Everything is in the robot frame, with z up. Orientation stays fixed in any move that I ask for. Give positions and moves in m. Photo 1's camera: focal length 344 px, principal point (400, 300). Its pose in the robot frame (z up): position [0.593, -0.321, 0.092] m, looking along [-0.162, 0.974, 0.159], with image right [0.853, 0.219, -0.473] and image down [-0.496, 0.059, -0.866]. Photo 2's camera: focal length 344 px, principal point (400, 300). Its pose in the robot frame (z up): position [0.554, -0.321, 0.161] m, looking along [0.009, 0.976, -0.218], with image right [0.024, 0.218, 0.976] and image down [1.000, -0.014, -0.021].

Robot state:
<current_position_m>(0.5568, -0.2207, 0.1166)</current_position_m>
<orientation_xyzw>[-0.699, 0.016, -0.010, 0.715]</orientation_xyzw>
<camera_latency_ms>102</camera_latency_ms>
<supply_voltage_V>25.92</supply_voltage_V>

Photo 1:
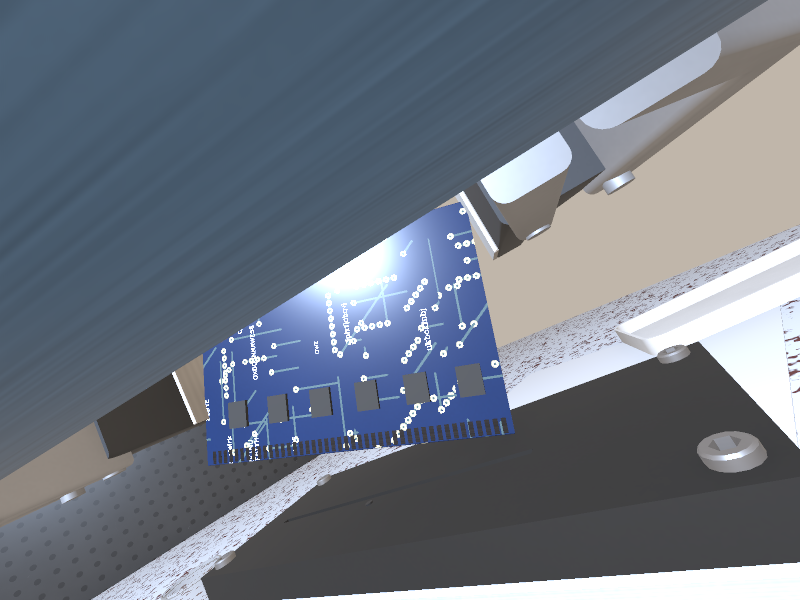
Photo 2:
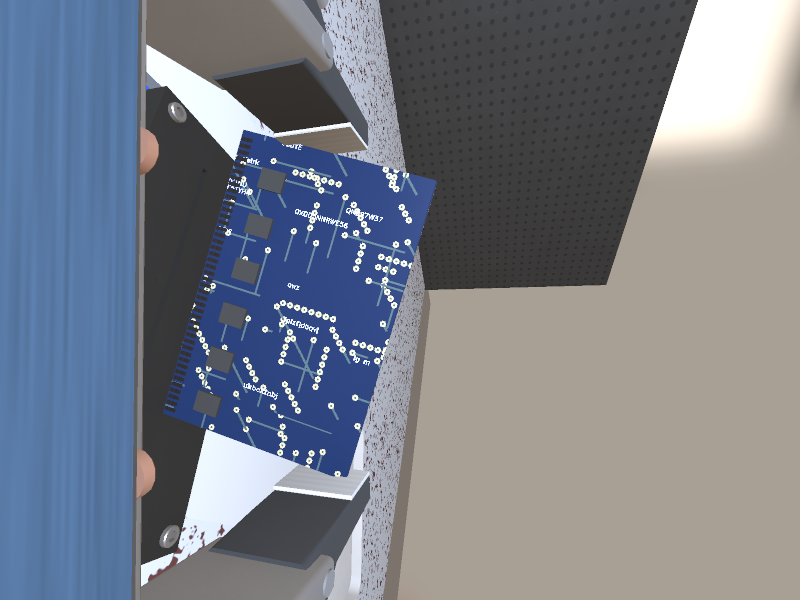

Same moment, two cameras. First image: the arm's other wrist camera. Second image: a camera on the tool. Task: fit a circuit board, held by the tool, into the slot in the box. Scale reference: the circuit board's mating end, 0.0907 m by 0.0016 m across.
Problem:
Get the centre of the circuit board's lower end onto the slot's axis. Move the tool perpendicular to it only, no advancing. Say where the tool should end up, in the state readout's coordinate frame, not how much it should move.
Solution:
(0.5596, -0.2198, 0.1166)
